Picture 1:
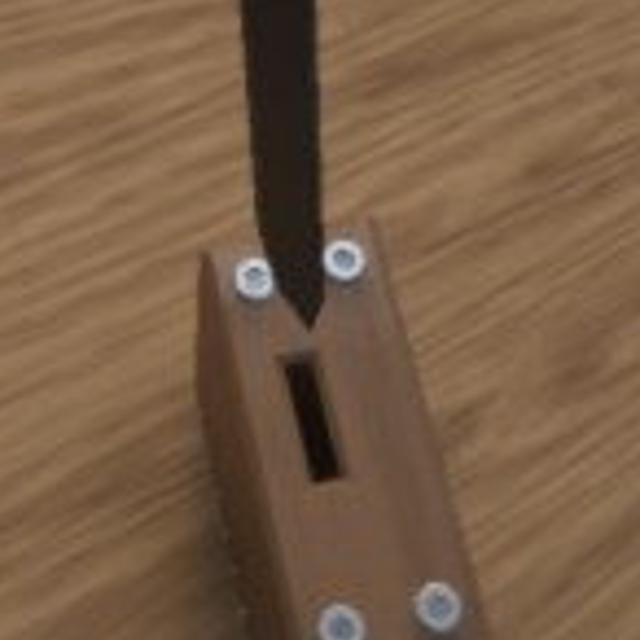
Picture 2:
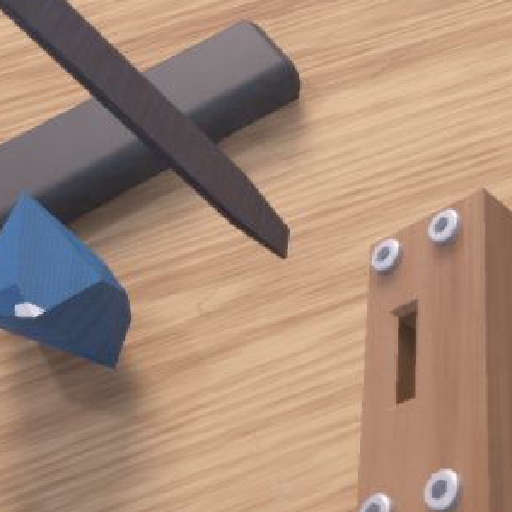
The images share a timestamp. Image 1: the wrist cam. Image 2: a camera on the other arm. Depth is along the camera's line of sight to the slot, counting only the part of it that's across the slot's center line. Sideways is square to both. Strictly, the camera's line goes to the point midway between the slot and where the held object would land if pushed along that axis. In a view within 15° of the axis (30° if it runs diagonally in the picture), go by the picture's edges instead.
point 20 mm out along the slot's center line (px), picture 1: (326, 366)
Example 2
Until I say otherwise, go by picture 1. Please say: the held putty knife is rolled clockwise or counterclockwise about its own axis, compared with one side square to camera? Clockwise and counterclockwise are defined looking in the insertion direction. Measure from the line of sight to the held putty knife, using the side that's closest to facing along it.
counterclockwise
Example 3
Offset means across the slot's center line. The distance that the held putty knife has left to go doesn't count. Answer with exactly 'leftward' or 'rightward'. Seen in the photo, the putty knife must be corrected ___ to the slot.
rightward
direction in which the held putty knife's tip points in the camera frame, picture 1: [0.08, 0.69, 0.72]
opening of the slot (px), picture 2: (401, 354)
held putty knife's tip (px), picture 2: (287, 244)
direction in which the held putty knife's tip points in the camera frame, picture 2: [0.59, 0.62, 0.52]
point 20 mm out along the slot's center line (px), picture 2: (287, 283)
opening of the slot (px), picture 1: (312, 419)
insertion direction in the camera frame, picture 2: [0.59, 0.41, 0.70]
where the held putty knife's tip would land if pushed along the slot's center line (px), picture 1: (282, 360)
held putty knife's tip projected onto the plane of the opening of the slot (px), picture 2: (393, 313)
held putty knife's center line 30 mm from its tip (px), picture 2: (89, 57)
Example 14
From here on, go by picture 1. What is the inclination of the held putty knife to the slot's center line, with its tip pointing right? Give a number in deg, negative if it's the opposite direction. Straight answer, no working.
8
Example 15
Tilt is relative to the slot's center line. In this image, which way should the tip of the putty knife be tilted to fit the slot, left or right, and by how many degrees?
Left, 8 degrees
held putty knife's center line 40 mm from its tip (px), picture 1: (278, 43)
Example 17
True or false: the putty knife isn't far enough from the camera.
False
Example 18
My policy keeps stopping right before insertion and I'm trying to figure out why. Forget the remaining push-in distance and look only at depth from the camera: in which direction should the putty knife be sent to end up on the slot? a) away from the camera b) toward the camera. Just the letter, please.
b
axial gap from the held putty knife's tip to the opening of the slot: 19.2 mm
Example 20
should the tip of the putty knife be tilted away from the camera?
yes
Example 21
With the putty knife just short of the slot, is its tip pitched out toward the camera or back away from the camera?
Out toward the camera
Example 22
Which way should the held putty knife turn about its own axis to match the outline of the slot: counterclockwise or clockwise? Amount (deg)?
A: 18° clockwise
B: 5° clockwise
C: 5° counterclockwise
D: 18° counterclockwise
A
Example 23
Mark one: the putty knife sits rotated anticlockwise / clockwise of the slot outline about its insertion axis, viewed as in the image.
anticlockwise
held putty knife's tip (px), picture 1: (292, 305)
